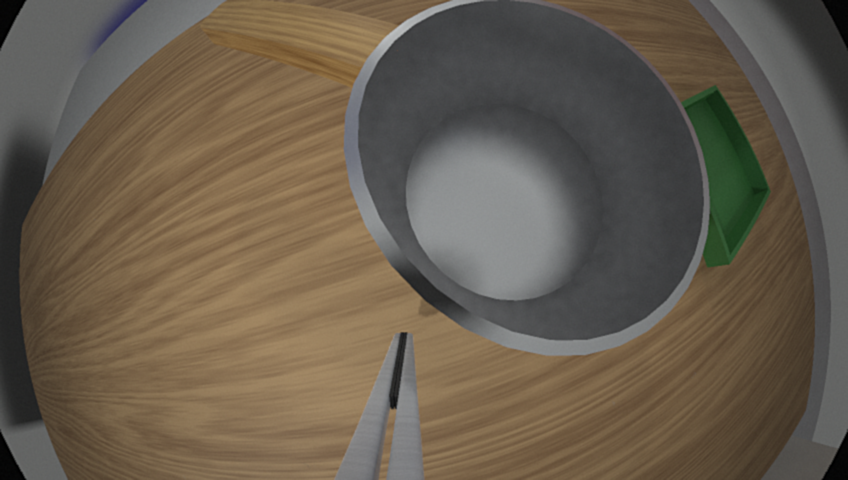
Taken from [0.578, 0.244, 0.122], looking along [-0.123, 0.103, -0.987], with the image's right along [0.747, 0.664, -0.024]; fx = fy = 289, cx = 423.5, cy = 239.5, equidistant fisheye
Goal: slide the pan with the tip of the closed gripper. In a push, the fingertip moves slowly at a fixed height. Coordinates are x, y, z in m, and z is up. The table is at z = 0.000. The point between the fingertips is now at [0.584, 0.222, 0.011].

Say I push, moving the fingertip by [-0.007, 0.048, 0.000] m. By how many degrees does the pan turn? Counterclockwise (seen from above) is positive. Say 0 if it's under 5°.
0

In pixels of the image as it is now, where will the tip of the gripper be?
[472, 233]
